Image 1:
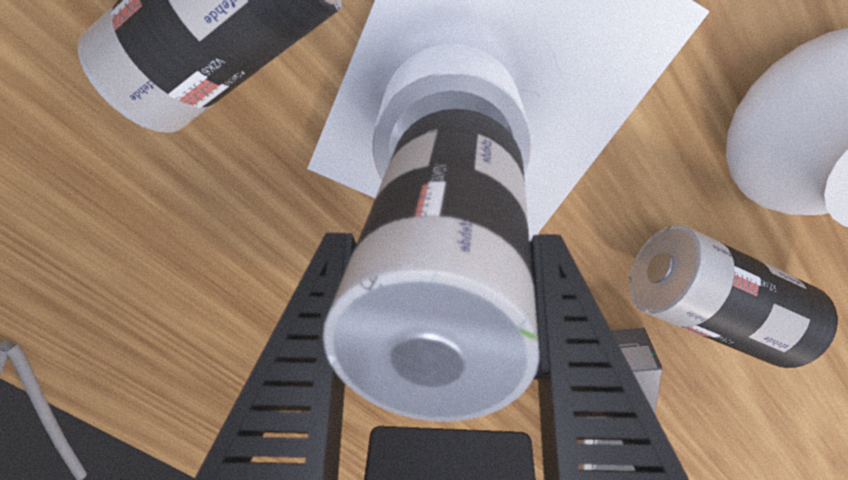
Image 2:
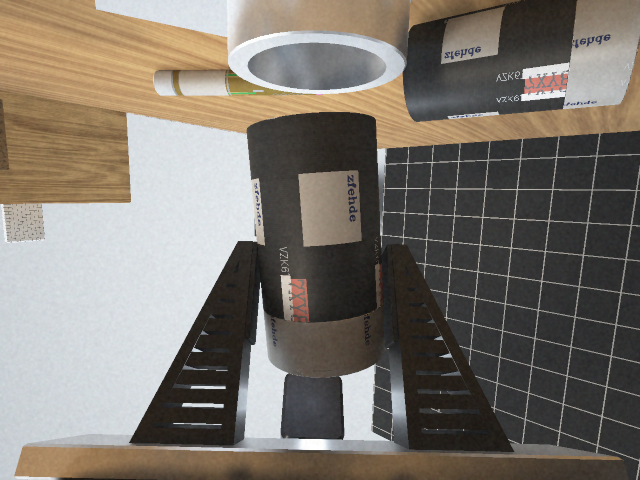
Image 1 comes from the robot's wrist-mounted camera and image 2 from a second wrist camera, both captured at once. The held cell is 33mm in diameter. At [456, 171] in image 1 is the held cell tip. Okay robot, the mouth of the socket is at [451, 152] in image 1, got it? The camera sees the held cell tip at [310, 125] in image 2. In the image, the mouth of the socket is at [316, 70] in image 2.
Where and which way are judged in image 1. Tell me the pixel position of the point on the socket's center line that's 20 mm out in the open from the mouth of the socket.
[452, 188]
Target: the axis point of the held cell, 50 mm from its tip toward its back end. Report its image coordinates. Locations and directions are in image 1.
[435, 307]
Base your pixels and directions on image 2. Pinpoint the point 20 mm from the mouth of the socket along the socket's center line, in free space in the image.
[314, 152]
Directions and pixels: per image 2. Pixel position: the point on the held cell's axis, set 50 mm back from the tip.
[323, 311]
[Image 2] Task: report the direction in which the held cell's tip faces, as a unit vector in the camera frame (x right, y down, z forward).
[-0.07, -0.99, -0.15]
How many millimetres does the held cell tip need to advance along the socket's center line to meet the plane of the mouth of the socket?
13.1 mm
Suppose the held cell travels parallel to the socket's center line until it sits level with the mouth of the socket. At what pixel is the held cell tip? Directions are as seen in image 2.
[311, 71]
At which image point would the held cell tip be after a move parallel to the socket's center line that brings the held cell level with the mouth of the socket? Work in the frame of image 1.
[455, 149]
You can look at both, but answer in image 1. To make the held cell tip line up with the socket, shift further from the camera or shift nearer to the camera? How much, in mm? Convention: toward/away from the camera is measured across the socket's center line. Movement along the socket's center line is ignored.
further, 0.8 mm
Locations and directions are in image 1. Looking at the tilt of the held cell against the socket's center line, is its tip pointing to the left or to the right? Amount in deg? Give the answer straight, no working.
right, 5°
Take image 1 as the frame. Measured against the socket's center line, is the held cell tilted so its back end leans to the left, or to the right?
left
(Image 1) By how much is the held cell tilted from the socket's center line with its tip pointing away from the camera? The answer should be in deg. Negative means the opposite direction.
0
